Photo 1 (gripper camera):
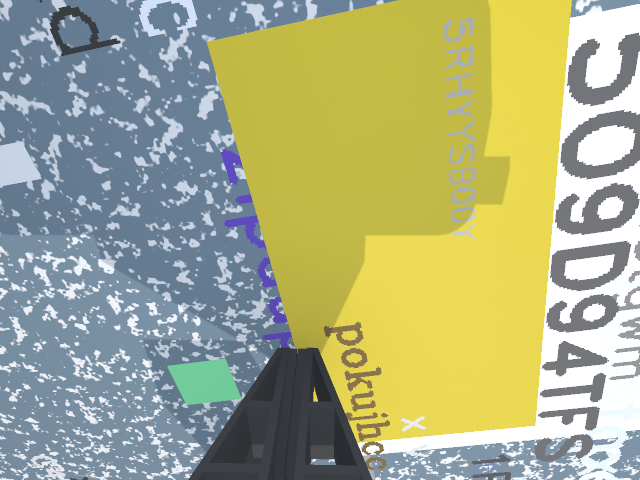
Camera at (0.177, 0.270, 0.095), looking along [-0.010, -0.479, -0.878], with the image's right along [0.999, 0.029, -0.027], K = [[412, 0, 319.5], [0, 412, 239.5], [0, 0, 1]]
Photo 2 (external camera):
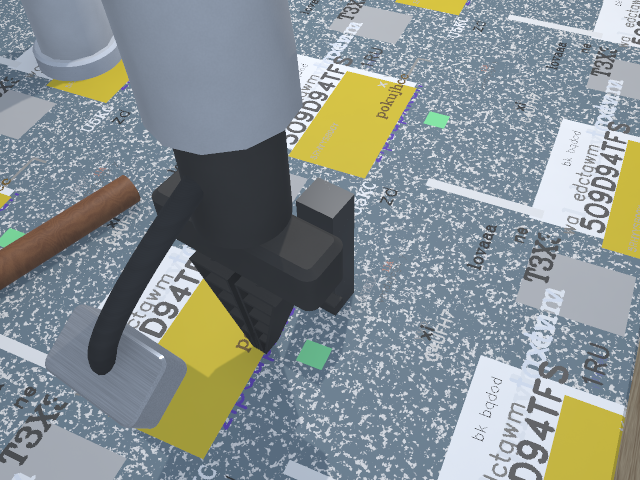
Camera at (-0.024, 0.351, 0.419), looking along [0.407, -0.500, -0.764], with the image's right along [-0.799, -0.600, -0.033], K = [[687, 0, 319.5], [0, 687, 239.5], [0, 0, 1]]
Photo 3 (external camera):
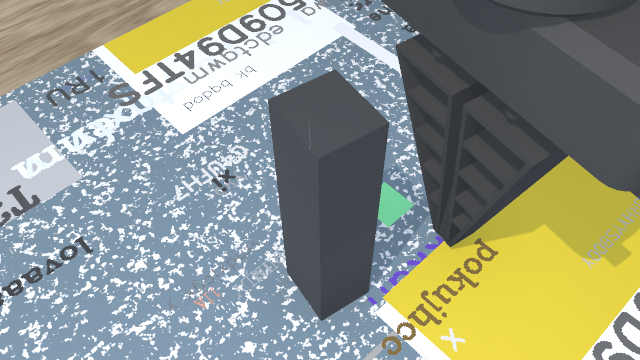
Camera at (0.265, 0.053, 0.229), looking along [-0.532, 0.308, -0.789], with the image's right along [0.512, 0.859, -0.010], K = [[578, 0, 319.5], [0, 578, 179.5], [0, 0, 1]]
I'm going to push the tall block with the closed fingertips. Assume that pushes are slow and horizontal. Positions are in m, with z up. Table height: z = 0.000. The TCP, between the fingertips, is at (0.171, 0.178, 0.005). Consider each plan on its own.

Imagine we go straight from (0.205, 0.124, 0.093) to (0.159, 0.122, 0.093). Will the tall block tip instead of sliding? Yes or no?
Yes

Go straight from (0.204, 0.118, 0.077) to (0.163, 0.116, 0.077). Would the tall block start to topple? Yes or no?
Yes

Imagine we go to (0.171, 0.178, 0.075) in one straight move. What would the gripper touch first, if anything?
Nothing

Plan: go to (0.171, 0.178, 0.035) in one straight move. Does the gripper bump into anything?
No
